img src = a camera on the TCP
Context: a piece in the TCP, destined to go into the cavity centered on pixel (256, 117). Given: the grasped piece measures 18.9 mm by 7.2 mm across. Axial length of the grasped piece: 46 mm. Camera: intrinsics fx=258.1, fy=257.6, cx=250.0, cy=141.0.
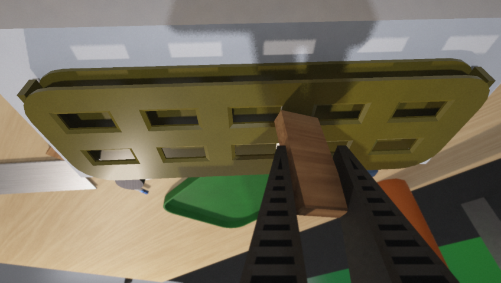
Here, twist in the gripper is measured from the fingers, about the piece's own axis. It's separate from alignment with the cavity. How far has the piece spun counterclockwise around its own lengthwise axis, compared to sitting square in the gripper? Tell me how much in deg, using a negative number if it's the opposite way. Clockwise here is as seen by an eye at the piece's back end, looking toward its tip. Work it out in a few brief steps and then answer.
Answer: Across its tip, its midline runs from [278, 114] to [312, 121]
Square in the fingers, that would run from [276, 119] to [314, 117]
So it's rolled about 21° clockwise
Answer: -21

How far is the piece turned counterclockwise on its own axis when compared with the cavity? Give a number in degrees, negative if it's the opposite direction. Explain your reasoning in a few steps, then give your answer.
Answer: Across its tip, its midline runs from [278, 114] to [312, 121]
Matched to the cavity, that would run from [276, 119] to [314, 117]
So it's rolled about 21° clockwise
Answer: -21

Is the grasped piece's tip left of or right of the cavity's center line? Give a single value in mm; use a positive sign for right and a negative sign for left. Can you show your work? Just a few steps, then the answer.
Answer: Tip at [295, 118], cavity at [256, 117]
Gap along the axis ≈ 0.6 mm
Pushed straight in, it lands at [295, 117]
Its miss has a component of 38.5 px right
Scale that way ≈ 2.2 px/mm
Offset = 38.5 / 2.2 = 17.5 mm
Answer: +17.5

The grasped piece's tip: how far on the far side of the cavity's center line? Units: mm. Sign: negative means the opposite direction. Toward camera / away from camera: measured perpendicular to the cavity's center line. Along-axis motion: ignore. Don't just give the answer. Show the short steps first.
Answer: Tip at [295, 118], cavity at [256, 117]
Gap along the axis ≈ 0.6 mm
Pushed straight in, it lands at [295, 117]
Its miss has a component of 6.5 px away from the camera
Scale that way ≈ 1.52 px/mm
Offset = 6.5 / 1.52 = 4.3 mm
Answer: +4.3

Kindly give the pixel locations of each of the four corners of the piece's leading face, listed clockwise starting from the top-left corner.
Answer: [281, 110], [315, 117], [308, 125], [275, 119]
